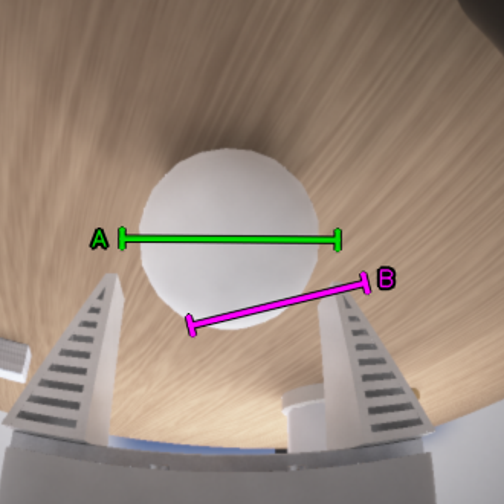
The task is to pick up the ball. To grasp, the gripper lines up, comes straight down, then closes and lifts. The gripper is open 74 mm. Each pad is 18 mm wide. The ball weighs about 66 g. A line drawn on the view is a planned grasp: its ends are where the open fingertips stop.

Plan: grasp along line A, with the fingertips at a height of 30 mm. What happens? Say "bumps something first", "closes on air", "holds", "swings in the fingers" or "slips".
holds
